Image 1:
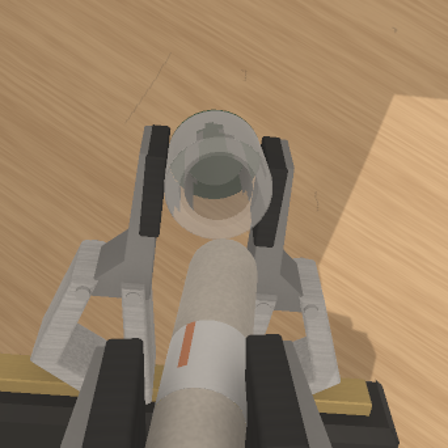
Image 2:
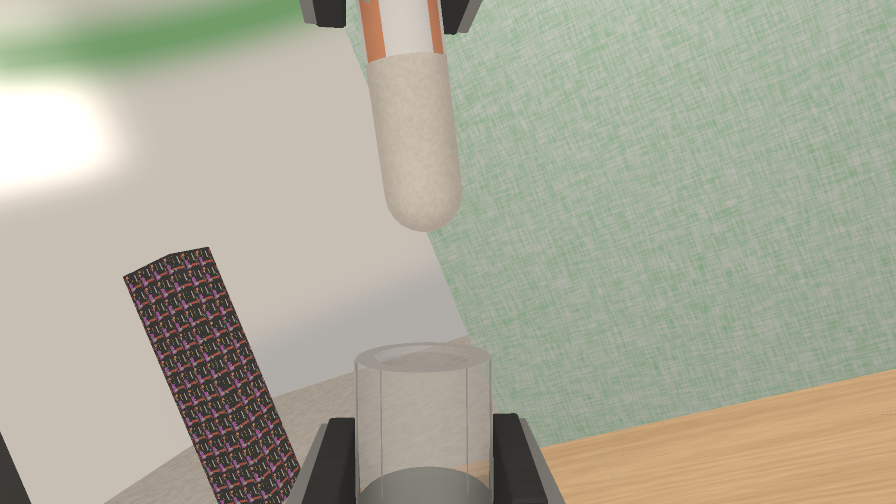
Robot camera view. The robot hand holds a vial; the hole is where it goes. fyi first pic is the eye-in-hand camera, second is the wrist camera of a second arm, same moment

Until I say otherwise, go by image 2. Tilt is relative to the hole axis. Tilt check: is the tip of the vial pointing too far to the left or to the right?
right
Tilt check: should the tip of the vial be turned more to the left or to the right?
left
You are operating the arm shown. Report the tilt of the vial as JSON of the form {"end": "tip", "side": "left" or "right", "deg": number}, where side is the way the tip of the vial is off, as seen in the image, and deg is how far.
{"end": "tip", "side": "right", "deg": 7}
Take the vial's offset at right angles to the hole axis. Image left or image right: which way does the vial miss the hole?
Image right
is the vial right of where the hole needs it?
yes
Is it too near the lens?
Yes
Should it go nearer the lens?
No
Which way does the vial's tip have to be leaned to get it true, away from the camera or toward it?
Toward
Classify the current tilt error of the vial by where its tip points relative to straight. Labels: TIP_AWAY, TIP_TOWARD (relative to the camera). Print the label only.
TIP_AWAY
